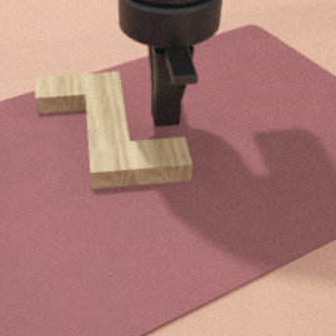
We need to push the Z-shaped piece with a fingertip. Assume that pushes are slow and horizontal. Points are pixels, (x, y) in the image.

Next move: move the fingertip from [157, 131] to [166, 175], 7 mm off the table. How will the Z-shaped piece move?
It slides, and turns clockwise by about 15° (seen from above).
